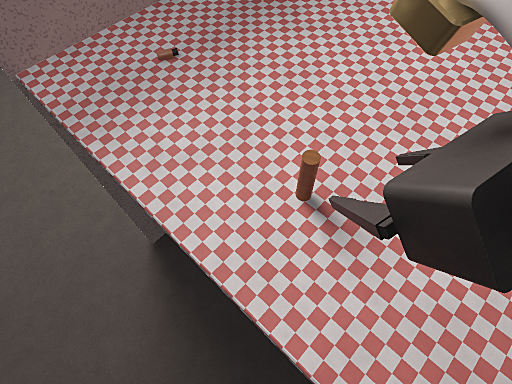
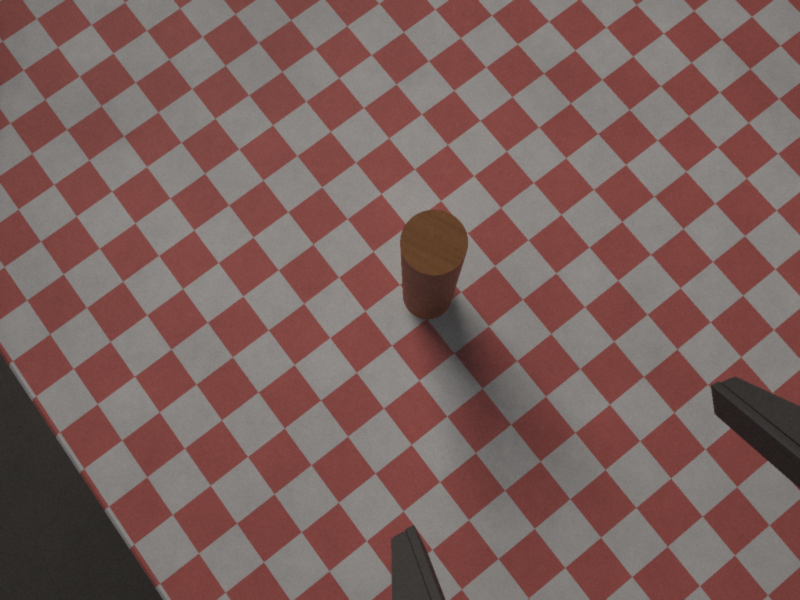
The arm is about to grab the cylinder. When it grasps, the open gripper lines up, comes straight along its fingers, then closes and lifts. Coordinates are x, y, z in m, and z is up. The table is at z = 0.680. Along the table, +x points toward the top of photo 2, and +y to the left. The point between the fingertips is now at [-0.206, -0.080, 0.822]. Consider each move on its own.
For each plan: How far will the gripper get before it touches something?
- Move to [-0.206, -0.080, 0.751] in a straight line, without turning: All the way
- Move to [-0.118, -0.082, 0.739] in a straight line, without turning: About 0.103 m
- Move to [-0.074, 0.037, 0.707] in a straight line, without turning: About 0.108 m
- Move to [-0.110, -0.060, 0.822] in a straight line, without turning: All the way
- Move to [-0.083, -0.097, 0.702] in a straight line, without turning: About 0.105 m
